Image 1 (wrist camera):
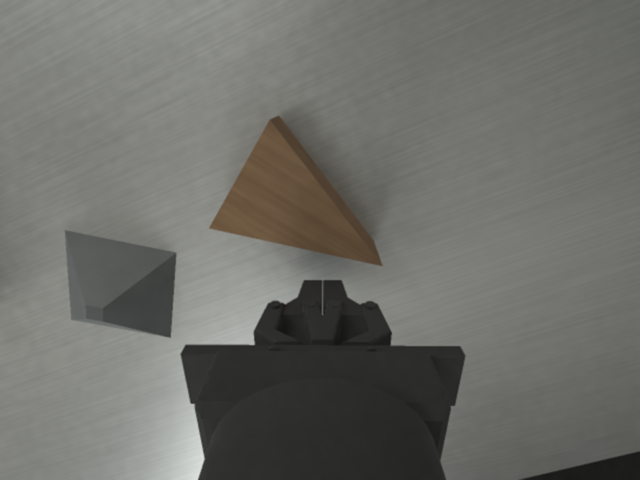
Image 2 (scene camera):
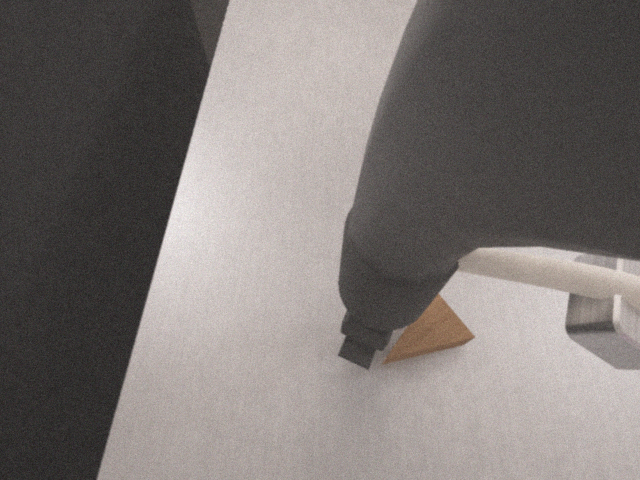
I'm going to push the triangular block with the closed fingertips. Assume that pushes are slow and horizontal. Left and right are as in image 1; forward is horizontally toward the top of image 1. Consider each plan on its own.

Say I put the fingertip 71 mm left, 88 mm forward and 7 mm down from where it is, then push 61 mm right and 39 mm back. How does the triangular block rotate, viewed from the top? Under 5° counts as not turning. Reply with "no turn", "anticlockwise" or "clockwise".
no turn

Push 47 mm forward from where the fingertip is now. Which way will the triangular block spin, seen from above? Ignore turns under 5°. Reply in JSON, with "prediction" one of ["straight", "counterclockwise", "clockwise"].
{"prediction": "counterclockwise"}

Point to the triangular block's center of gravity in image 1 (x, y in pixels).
(292, 199)

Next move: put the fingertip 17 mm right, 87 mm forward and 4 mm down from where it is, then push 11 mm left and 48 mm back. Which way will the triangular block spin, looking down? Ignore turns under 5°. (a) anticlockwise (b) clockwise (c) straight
b

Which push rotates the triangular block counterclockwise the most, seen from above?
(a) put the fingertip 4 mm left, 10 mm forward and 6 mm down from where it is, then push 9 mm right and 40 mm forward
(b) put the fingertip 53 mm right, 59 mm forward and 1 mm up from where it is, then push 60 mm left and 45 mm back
(a)

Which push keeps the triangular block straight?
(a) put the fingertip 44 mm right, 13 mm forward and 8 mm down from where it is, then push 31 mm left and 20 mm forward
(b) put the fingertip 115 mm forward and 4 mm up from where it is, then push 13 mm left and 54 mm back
(a)

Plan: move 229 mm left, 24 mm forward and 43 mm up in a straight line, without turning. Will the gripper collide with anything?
No.

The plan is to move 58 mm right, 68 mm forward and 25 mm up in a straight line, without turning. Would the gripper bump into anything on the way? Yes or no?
Yes

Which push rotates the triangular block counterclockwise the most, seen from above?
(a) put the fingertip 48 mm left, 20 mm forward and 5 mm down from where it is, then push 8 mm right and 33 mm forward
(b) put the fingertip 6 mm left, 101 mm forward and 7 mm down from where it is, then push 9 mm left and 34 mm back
(b)

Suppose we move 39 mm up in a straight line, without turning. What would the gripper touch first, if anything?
Nothing
